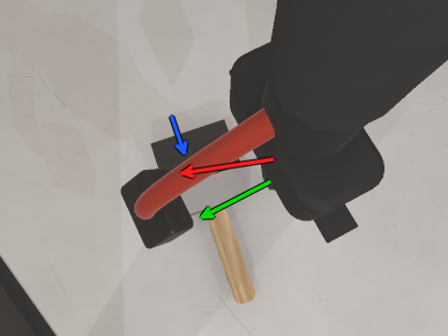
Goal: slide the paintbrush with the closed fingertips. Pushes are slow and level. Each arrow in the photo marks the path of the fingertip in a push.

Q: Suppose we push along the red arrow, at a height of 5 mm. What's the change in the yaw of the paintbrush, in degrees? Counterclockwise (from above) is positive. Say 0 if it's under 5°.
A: 34
